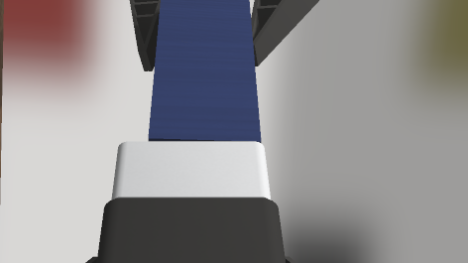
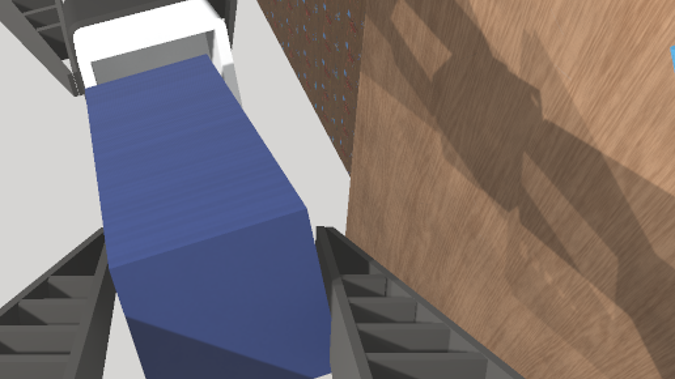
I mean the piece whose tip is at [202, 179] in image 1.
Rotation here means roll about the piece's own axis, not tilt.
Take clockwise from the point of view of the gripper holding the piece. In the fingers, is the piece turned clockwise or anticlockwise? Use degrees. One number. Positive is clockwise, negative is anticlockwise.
-13
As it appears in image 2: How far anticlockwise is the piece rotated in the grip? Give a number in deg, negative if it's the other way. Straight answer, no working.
13
